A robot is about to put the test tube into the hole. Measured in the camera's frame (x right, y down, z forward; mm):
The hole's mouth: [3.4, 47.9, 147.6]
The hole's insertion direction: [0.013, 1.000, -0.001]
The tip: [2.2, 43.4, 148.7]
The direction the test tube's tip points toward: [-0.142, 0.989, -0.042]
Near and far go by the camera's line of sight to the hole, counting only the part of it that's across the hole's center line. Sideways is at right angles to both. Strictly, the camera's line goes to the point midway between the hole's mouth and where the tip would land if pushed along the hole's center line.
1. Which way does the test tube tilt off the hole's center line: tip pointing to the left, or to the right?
Left
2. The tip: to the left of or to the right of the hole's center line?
Left
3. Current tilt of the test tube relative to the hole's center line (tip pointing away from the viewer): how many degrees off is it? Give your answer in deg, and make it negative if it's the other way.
-2
